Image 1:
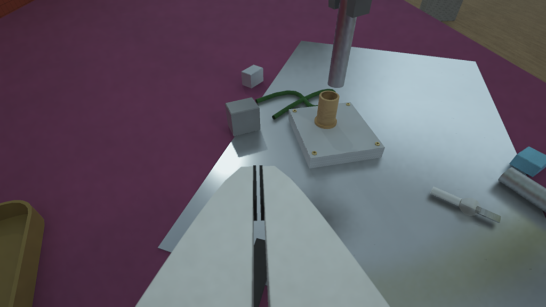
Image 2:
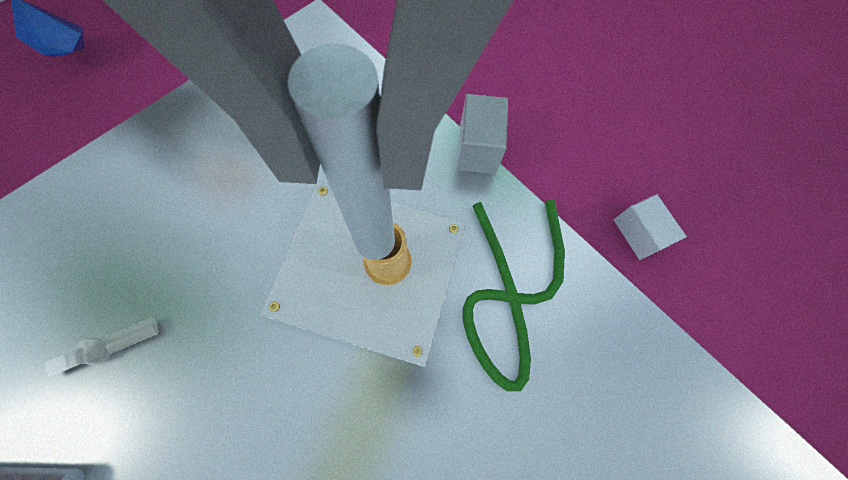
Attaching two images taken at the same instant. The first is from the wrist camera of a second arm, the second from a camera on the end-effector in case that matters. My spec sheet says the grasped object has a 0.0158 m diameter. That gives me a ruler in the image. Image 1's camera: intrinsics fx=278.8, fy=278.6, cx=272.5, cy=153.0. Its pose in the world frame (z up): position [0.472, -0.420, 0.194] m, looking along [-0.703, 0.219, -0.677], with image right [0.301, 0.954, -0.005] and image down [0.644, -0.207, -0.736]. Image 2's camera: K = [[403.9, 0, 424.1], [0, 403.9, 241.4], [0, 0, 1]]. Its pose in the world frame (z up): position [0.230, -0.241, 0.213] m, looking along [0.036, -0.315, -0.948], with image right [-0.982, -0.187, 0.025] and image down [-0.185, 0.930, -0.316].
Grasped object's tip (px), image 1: (335, 84)
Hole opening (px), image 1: (329, 95)
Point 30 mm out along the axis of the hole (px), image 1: (333, 67)
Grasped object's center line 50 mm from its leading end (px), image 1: (344, 30)
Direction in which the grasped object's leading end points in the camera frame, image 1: [0.00, 0.75, 0.66]
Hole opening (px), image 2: (383, 241)
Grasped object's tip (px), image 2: (375, 240)
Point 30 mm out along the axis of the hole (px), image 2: (377, 215)
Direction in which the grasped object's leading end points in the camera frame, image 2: [-0.04, 0.30, 0.95]
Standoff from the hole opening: 12.7 mm
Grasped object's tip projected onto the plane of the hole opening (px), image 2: (377, 250)
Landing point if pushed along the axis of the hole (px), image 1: (333, 95)
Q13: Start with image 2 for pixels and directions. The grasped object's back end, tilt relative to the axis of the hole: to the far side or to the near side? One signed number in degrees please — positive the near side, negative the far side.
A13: +1
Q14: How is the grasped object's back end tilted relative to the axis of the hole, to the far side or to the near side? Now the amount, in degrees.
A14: Near side, 1 deg
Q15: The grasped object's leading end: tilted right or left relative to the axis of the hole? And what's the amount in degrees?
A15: 0 deg
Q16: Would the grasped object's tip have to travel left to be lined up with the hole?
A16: No
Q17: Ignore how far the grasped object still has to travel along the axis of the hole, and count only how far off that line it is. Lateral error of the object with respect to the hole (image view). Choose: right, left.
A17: Left
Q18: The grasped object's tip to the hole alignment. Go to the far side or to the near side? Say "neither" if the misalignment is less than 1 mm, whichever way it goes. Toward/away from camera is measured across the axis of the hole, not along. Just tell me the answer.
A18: Far side
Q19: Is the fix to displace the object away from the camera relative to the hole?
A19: Yes
